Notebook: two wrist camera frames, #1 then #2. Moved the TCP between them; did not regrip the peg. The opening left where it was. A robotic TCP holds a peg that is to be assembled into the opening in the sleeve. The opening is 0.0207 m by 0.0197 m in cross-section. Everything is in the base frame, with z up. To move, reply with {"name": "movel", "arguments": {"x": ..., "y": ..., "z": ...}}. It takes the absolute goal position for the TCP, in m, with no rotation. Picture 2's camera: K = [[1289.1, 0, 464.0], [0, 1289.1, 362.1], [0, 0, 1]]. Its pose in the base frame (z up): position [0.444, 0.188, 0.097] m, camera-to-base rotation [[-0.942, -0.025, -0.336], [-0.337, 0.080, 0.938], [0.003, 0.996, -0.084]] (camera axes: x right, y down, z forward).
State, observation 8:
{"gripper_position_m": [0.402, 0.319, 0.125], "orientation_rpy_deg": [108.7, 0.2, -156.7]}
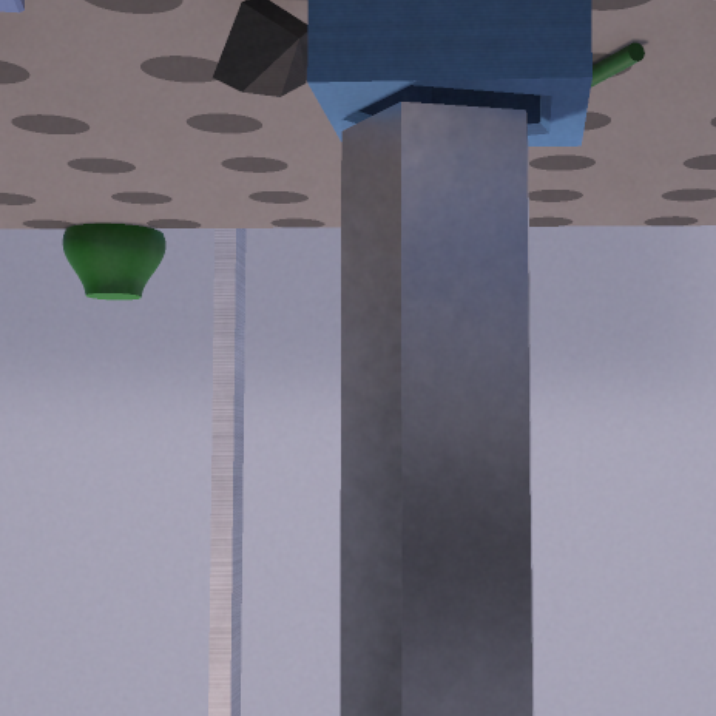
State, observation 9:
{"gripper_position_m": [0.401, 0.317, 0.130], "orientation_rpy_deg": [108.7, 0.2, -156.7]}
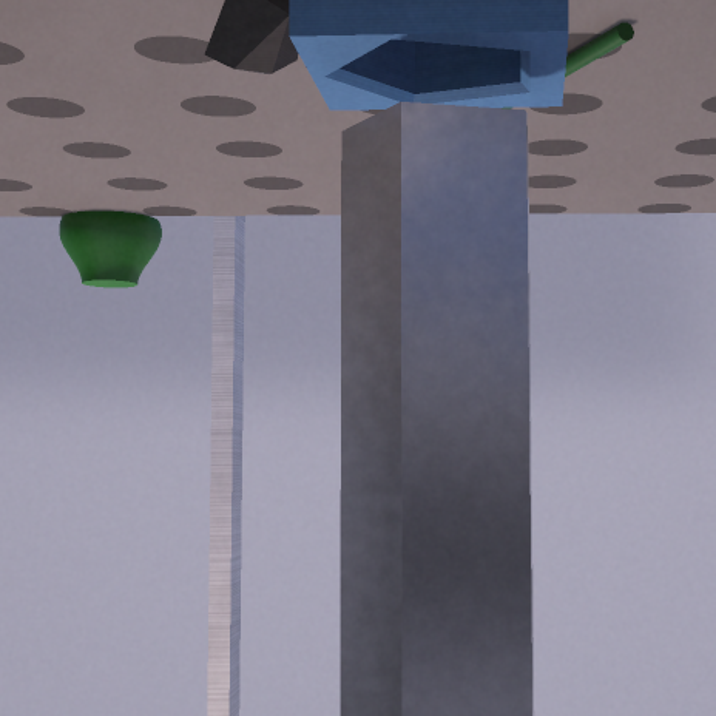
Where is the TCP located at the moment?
[0.401, 0.317, 0.130]
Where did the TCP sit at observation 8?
[0.402, 0.319, 0.125]
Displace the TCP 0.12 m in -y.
{"name": "movel", "arguments": {"x": 0.401, "y": 0.197, "z": 0.130}}
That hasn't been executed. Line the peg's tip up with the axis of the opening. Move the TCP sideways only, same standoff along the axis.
{"name": "movel", "arguments": {"x": 0.401, "y": 0.319, "z": 0.130}}
